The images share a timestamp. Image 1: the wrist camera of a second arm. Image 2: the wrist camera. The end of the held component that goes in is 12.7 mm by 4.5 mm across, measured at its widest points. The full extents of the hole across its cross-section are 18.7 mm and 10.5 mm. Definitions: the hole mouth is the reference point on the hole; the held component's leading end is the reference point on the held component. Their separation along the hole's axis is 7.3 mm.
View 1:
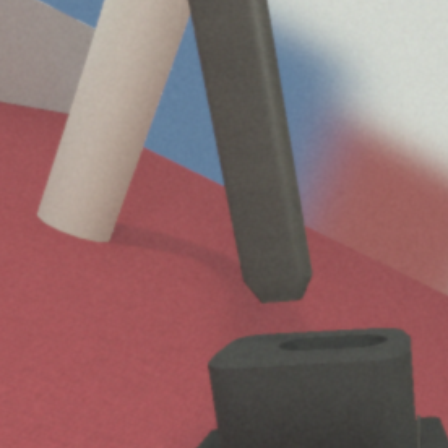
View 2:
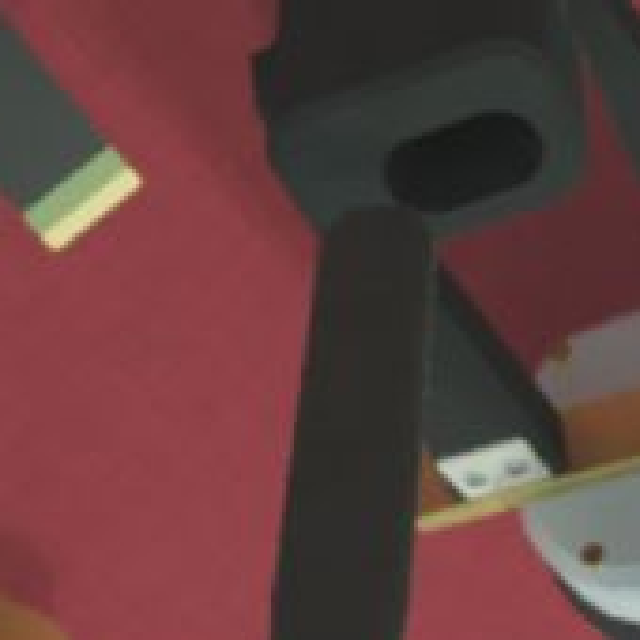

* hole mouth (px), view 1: (333, 342)
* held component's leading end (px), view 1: (281, 300)
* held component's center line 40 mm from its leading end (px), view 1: (236, 47)
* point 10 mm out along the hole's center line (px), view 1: (328, 284)
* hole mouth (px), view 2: (462, 164)
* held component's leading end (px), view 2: (381, 215)
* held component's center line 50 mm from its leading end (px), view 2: (340, 605)
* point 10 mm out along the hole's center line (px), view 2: (463, 226)
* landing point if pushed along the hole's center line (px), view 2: (382, 171)
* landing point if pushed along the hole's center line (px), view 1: (286, 341)

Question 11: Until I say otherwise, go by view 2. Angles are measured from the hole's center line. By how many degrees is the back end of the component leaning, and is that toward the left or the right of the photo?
3°, toward the left.

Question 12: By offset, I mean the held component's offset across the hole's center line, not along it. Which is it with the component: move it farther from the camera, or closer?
Move it closer to the camera, 1 mm.

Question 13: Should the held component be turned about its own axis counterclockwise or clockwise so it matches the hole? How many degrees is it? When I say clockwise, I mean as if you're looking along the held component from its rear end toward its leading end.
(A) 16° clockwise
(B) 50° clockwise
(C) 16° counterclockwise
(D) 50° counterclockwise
C

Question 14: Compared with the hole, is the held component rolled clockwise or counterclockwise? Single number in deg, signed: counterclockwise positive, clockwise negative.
-16
